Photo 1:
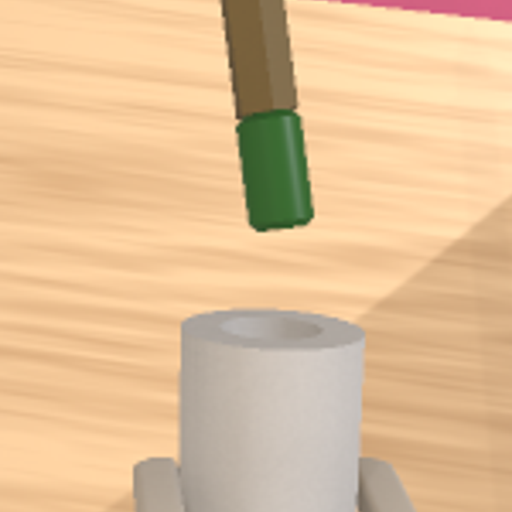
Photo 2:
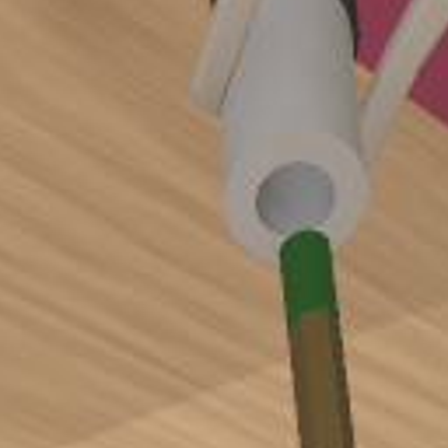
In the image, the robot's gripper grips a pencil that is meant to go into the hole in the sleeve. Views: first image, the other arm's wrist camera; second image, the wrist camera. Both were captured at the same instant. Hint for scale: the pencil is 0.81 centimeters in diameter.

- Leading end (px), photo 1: (282, 228)
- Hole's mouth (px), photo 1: (271, 327)
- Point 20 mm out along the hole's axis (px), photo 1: (276, 173)
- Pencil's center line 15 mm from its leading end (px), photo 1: (266, 110)
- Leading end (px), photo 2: (303, 245)
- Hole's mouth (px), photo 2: (295, 200)
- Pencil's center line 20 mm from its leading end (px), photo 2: (317, 358)
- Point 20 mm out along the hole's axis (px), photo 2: (301, 290)
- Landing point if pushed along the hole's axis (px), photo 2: (300, 186)
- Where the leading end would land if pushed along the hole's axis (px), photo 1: (278, 332)
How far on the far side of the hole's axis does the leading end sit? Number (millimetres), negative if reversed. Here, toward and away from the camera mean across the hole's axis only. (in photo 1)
-2
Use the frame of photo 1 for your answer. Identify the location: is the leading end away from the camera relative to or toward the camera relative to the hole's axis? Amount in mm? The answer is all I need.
2 mm toward
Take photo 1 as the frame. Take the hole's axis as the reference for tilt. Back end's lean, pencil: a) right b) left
b
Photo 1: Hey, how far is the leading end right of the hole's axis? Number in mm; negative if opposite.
1
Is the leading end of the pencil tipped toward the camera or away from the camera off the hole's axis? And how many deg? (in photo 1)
6.0° toward
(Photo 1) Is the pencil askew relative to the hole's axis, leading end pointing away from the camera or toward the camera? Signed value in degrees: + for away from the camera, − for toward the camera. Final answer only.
-6.0
